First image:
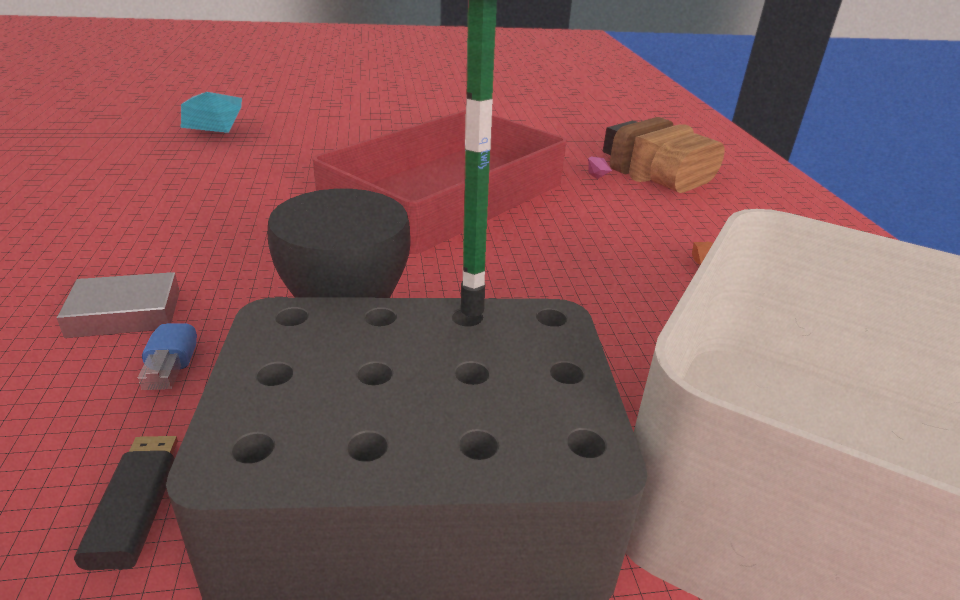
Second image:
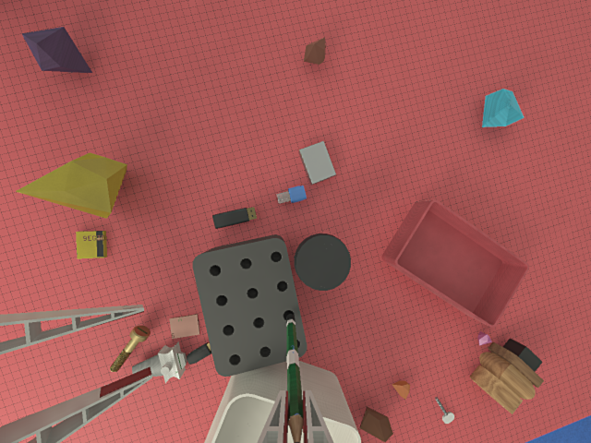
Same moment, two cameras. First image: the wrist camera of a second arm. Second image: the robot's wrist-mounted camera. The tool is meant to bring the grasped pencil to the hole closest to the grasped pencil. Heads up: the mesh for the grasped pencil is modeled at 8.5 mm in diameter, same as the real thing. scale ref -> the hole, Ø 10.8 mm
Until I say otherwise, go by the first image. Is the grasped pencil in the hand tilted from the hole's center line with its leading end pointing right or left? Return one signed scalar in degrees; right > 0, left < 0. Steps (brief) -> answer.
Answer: Leading end at [472, 311]
50 mm back along its center line: [476, 184]
If it were straight, that would be at [479, 181]
The difference has a component of 3.1 px left
At about 3.18 px/mm, that's 3.1 / 3.18 = 1.0 mm
Its rear end leans asin(1.0 / 50) = 1° that way, so its leading end points right
Answer: 1
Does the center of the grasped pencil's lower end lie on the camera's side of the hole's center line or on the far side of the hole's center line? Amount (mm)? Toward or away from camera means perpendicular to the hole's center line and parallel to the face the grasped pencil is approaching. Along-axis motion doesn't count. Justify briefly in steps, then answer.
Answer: The first image: leading end at [472, 311], hole at [467, 316]
The second image: leading end at [290, 317], hole at [288, 315]
Let g be the gap along the axis, d the offset away from the first image's camera, and s the offset to the right in the first image
s ≈ 1.8 mm
In the first image it looks 2.0 mm out along the axis: 0.82 g + 0.58 d = 2.0
In the second image it looks 1.6 mm across the axis (right is positive): 1.0 d - 0.01 s = 1.6
Solving: g = 1.3 mm, d = 1.6 mm
Answer: Far side, 1.6 mm
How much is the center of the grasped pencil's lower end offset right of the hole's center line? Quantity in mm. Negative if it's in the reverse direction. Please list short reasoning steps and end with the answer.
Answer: Leading end at [472, 311], hole at [467, 316]
Gap along the axis ≈ 1.3 mm
Pushed straight in, it lands at [472, 314]
Its miss has a component of 4.9 px right
Scale that way ≈ 2.78 px/mm
Offset = 4.9 / 2.78 = 1.8 mm
Answer: 1.8
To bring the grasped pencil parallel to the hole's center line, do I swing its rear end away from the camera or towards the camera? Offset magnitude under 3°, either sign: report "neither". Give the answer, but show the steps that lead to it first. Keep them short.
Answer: If it were straight, the grasped pencil would be seen about 55° from end-on
It's seen about 53° from end-on
Its rear end leans 55 - 53 = 2° towards the camera, so its leading end points away from the camera
Answer: neither
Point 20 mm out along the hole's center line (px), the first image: [469, 269]
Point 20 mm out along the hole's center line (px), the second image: [290, 325]
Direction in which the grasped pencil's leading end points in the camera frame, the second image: [-0.05, 0.00, 1.00]
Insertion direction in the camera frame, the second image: [-0.09, -0.01, 1.00]
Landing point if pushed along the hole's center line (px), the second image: [290, 317]
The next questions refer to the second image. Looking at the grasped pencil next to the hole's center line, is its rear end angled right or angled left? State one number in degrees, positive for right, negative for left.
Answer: -2
